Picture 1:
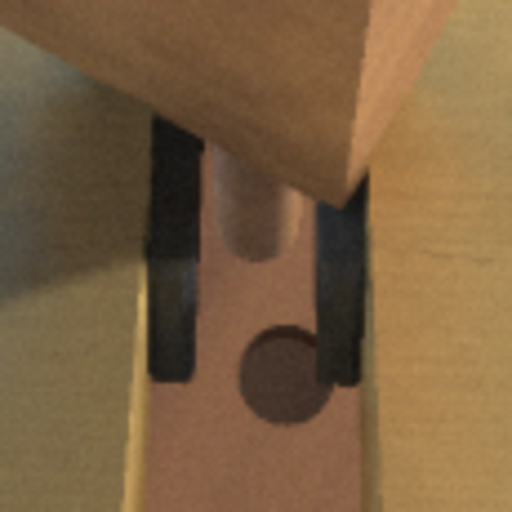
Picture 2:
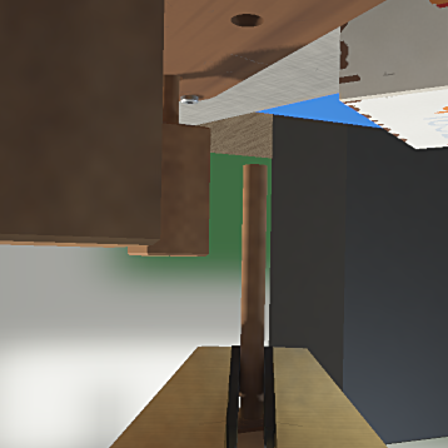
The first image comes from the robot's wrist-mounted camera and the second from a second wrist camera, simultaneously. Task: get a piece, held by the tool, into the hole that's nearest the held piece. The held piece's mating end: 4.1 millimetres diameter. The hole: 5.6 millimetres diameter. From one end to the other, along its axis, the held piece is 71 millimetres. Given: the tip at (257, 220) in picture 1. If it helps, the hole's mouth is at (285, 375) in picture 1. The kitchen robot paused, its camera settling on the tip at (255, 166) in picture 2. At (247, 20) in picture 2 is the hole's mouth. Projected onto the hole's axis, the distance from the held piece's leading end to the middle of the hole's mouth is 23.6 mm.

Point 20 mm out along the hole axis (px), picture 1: (291, 307)
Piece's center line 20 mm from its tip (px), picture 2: (253, 282)
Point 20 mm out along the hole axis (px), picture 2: (245, 140)
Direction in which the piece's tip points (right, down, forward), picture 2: [0.02, -1.00, 0.00]
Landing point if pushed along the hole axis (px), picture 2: (257, 28)
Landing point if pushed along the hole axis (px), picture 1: (256, 311)
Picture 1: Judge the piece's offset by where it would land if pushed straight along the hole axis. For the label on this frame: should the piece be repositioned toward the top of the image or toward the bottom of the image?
Bottom
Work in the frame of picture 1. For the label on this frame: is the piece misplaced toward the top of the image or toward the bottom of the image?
Top
